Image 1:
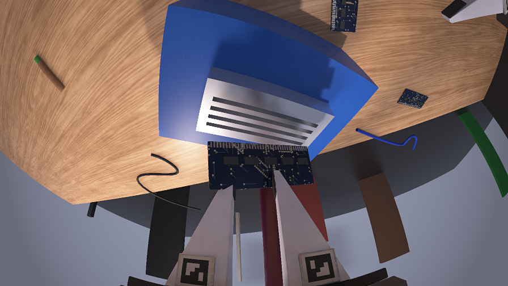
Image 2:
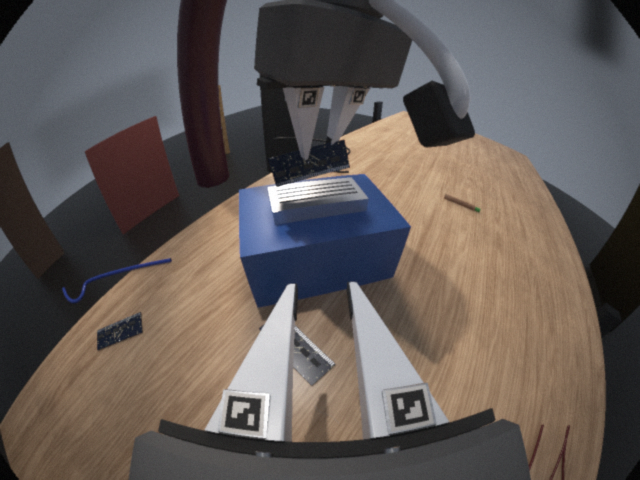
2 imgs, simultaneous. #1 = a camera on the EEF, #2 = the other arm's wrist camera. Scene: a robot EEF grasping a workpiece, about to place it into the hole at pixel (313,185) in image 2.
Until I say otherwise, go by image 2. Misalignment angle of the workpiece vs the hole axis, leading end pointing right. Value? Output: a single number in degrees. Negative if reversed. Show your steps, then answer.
Leading end at (313, 176)
20 mm back along its center line: (309, 158)
If it were straight, that would be at (313, 158)
The difference has a component of 4.7 px left
At about 1.03 px/mm, that's 4.7 / 1.03 = 4.6 mm
Its back end leans asin(4.6 / 20) = 13° that way, so its leading end points right
So: 13

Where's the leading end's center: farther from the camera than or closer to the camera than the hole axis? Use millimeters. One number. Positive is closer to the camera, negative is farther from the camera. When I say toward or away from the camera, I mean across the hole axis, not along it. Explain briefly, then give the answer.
Image 2: leading end at (313, 176), hole at (313, 185)
Image 1: leading end at (263, 144), hole at (258, 134)
Let g be the gap along the axis, d the offset away from image 2's camera, and s the offset to the right in image 2
s ≈ 0.1 mm
In image 2 it looks 8.9 mm out along the axis: 0.87 g + 0.49 d = 8.9
In image 1 it looks 2.9 mm across the axis (right is positive): -0.64 d - 0.77 s = 2.9
Solving: g = 12.8 mm, d = -4.7 mm
So: 4.7

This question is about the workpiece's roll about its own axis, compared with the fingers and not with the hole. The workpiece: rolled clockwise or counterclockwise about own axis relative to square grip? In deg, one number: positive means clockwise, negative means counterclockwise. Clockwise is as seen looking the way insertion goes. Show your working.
Across its leading end, its midline runs from (278, 187) to (348, 168)
Square in the fingers, that would run from (282, 189) to (341, 166)
So it's rolled about 23° clockwise
So: 23

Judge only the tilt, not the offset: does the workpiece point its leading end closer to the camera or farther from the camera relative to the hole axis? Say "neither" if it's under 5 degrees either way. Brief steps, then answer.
If it were straight, the workpiece would be seen about 63° from end-on
It's seen about 77° from end-on
Its back end leans 77 - 63 = 14° farther from the camera, so its leading end points closer to the camera
So: closer
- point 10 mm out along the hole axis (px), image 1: (259, 144)
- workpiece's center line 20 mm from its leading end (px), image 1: (267, 172)
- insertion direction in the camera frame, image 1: [-0.06, -0.78, 0.63]
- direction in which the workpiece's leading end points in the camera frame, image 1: [-0.10, -0.94, 0.34]
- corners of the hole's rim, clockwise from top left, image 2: (275, 190), (348, 180), (350, 182), (276, 191)
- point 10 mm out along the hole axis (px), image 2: (313, 177)
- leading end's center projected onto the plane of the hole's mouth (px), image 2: (313, 187)
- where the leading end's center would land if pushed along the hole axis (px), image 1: (262, 131)

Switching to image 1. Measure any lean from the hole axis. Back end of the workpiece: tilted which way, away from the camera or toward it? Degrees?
Away from the camera, 19°

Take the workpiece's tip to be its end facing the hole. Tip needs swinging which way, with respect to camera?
Away from the camera.

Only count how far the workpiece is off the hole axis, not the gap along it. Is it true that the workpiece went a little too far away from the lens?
No

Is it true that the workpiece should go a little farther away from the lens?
Yes
